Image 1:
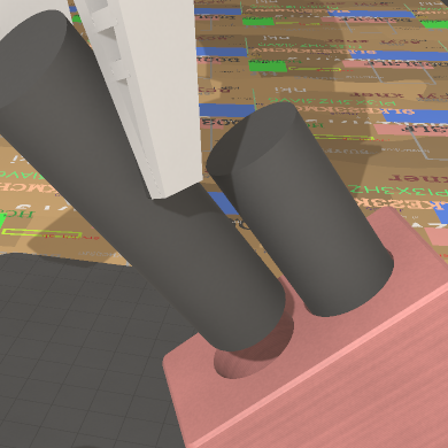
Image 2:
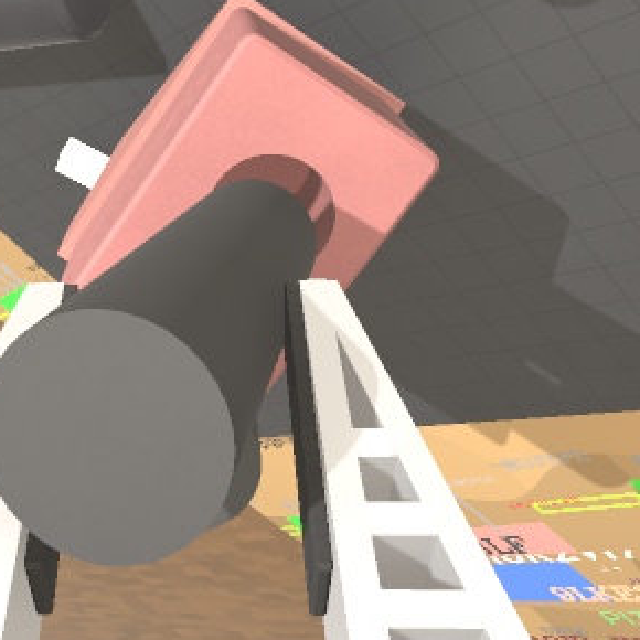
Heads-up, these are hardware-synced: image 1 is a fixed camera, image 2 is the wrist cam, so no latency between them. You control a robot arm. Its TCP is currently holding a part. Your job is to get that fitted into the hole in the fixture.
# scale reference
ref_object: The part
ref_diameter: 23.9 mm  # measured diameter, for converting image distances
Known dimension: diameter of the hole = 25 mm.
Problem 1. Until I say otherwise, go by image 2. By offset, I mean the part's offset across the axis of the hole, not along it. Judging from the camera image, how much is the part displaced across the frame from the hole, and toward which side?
4.5 mm toward the left

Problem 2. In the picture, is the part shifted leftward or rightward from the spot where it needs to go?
It's shifted leftward.

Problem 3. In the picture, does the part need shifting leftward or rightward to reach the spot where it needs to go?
It needs shifting rightward.

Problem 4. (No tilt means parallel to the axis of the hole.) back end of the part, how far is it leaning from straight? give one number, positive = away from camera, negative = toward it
-10°

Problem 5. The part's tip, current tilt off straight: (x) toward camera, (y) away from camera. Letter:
y

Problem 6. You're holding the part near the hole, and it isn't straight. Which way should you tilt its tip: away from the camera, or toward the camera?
toward

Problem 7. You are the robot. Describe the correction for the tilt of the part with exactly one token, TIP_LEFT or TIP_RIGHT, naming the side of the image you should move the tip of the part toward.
TIP_LEFT

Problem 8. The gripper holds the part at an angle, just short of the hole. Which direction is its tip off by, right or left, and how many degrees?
Right, 9 degrees
